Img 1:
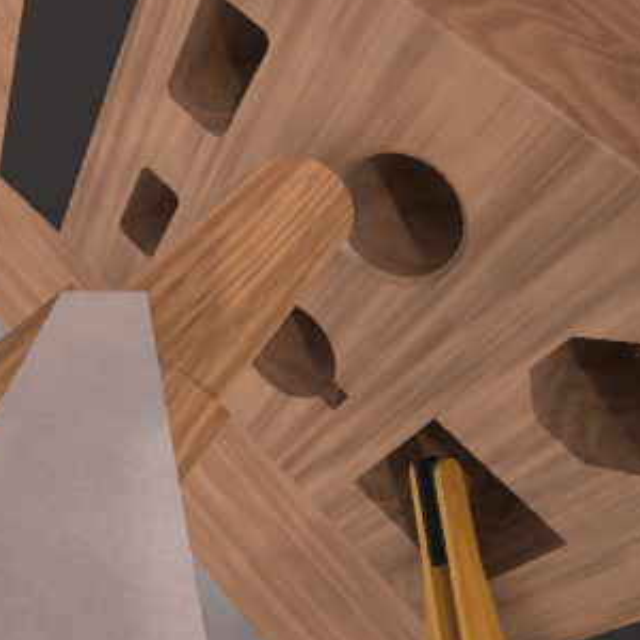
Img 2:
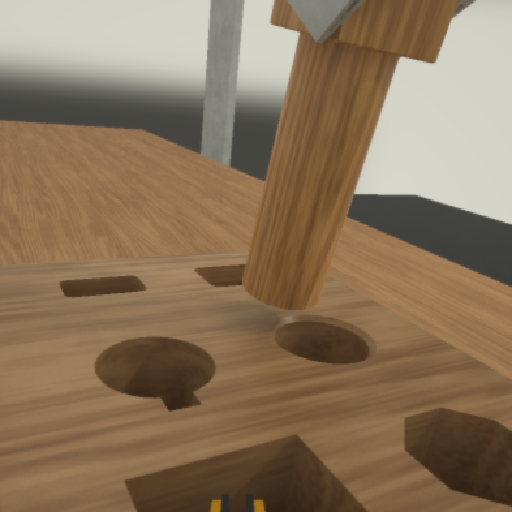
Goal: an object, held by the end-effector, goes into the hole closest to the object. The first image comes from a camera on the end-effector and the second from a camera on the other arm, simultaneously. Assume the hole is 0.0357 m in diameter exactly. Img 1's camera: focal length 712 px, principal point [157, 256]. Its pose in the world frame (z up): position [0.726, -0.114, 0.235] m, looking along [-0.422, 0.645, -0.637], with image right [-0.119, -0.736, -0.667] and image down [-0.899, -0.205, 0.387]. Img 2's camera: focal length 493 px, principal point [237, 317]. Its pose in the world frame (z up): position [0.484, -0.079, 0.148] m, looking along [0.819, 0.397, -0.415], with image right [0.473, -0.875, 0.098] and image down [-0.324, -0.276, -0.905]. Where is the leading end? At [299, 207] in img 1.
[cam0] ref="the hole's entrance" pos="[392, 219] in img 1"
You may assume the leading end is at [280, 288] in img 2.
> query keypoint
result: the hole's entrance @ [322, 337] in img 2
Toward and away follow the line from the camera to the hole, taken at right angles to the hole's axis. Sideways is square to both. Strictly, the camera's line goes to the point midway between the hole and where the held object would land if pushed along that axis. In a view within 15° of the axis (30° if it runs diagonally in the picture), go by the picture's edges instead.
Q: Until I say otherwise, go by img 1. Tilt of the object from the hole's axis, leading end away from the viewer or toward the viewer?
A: Away
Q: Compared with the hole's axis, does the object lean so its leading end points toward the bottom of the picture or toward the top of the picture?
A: Up
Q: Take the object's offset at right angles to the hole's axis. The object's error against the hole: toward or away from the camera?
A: Away
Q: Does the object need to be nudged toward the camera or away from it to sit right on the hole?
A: Toward it
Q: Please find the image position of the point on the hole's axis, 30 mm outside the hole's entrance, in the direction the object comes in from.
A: [335, 263]
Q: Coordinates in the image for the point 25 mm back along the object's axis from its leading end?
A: [258, 250]
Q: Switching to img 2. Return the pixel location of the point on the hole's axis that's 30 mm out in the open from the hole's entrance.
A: [337, 260]
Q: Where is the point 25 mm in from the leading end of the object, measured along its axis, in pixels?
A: [297, 228]
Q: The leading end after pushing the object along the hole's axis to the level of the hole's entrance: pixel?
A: [276, 317]
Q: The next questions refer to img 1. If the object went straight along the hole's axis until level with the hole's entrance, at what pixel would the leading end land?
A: [323, 192]
